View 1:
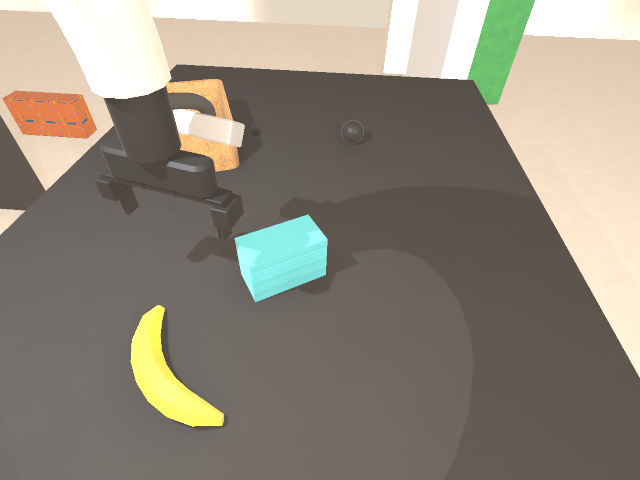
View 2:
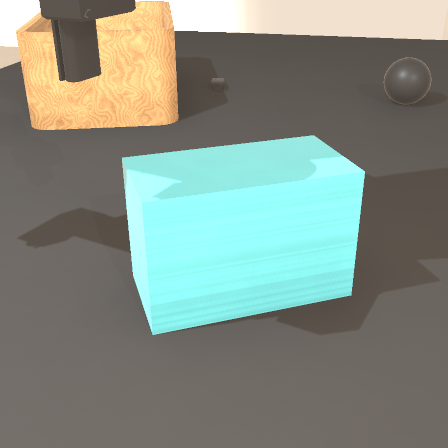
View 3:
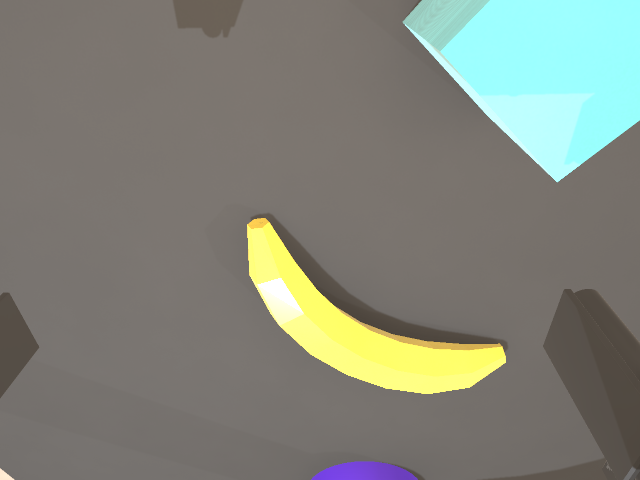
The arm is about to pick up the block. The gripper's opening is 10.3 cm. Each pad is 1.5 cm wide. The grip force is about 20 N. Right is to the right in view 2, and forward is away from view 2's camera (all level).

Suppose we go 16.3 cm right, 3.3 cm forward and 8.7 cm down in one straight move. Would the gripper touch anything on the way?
Yes
